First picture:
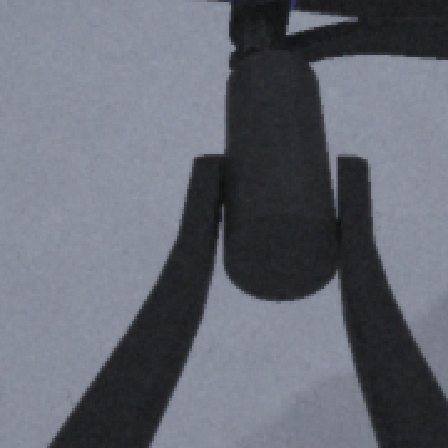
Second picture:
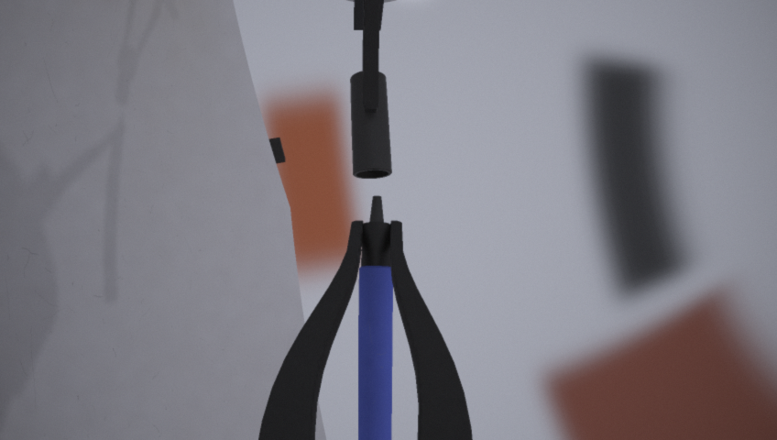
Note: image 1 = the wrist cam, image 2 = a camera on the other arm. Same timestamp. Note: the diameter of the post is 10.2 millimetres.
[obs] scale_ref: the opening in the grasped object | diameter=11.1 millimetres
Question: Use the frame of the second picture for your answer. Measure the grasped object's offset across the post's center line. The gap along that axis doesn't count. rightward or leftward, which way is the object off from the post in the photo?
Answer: leftward

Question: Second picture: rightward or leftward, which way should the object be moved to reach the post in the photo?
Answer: rightward

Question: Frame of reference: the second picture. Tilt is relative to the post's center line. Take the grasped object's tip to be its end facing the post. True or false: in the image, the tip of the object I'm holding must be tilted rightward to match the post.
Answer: False

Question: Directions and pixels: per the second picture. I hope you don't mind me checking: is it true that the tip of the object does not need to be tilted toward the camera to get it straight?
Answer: No

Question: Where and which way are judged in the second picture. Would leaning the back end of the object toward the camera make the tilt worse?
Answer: Yes

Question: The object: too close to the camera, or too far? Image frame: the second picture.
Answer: Too close

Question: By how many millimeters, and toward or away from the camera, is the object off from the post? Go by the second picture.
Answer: 3.2 mm toward the camera.
